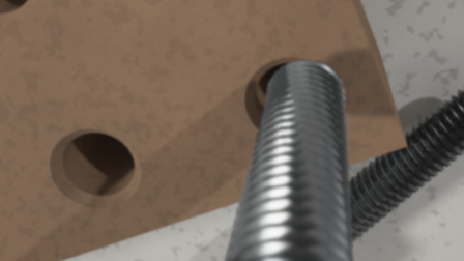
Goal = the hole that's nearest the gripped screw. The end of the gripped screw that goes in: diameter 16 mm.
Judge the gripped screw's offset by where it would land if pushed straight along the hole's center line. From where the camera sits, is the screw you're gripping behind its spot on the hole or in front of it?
In front
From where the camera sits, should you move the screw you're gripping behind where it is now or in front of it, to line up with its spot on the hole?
Behind
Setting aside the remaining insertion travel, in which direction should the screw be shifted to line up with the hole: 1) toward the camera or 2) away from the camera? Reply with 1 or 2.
2
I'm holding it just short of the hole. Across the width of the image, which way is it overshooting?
To the right.
